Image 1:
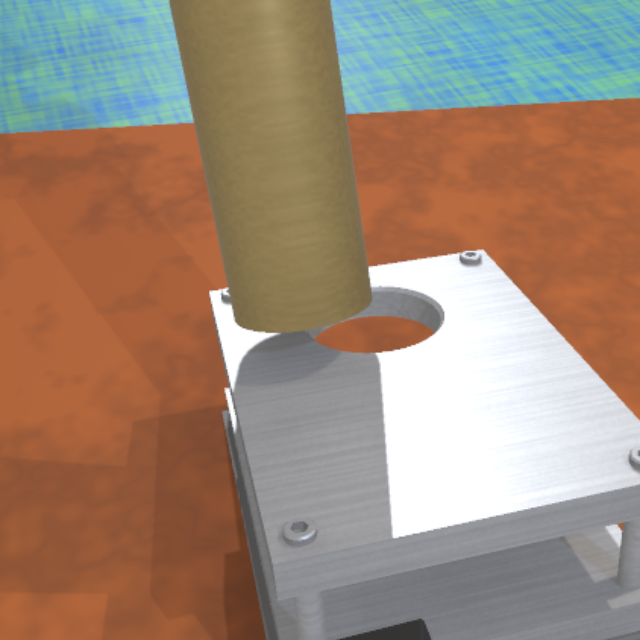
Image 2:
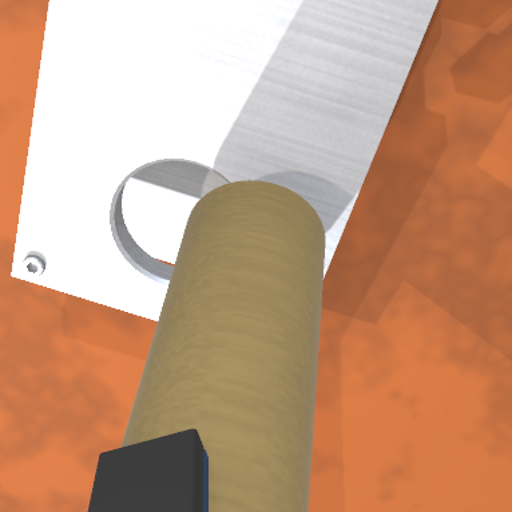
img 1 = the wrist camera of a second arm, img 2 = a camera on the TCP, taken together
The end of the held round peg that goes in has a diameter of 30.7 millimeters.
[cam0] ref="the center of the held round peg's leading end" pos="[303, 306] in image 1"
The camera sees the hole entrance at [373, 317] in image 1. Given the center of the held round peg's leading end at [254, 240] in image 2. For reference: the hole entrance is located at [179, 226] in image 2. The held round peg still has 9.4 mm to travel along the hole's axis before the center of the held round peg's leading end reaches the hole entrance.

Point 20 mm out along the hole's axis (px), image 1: [368, 238]
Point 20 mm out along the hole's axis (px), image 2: [161, 267]
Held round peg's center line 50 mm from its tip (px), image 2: [223, 414]
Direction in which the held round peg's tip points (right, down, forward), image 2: [0.15, -0.66, 0.74]
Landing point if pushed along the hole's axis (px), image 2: [259, 221]
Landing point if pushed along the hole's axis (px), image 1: [307, 344]

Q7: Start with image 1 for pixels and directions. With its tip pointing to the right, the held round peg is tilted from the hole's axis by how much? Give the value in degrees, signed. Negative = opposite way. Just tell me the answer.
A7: 4

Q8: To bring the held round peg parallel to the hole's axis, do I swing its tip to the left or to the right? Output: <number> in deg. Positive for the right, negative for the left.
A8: -4

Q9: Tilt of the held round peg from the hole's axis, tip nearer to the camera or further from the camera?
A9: Nearer

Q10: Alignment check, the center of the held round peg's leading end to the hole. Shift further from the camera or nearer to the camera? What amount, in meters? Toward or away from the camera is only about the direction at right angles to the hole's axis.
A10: Further, 0.0104 m

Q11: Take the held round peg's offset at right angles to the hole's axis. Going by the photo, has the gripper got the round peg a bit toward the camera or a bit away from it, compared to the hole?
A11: A bit toward the camera, 10.4 mm.

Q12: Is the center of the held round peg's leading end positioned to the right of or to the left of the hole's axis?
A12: Left

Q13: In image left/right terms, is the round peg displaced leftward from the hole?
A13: Yes

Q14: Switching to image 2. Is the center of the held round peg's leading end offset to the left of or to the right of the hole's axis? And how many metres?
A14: Right, 0.0172 m

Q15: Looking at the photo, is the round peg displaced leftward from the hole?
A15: No

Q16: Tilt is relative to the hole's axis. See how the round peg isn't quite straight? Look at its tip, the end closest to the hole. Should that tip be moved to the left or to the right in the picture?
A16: Right

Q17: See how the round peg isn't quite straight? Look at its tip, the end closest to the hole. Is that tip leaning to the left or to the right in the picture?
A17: Left
